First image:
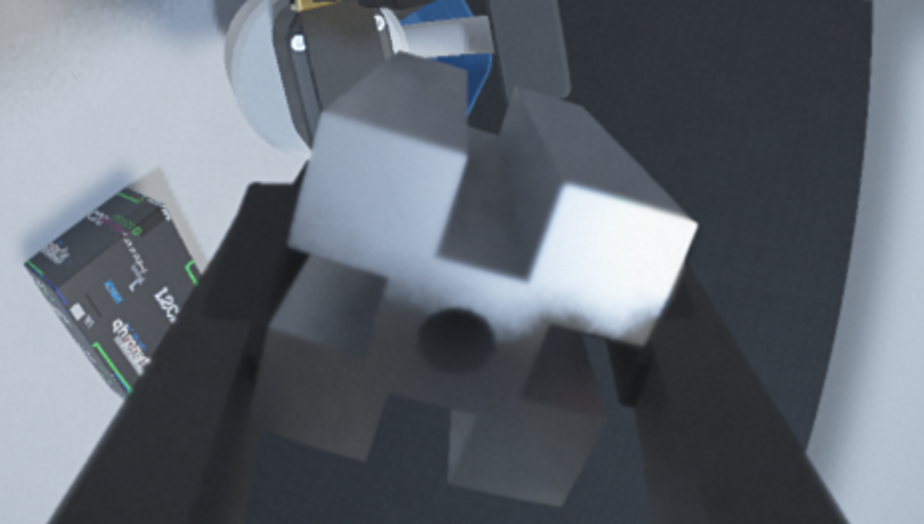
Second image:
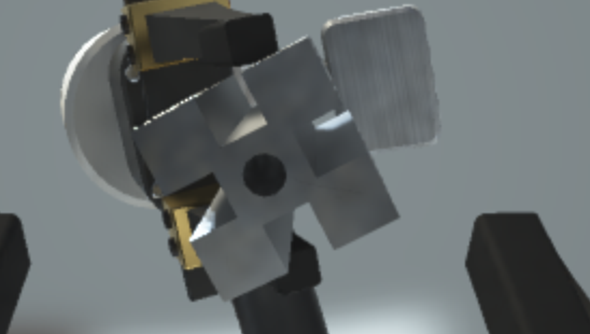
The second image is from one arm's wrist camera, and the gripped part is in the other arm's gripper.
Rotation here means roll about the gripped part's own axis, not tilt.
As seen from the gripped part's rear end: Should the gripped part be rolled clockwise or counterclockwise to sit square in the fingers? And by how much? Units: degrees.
Counterclockwise, 17.1°
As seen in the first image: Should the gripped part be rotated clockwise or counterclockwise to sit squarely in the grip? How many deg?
Counterclockwise, 17.1°
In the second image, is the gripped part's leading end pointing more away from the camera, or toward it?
Toward
